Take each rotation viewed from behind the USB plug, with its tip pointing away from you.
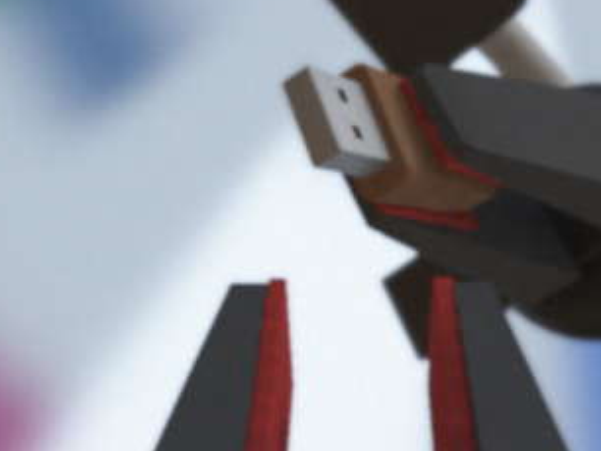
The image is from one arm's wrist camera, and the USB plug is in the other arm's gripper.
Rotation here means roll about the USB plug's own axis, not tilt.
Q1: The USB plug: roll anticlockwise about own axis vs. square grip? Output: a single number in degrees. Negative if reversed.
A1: +7
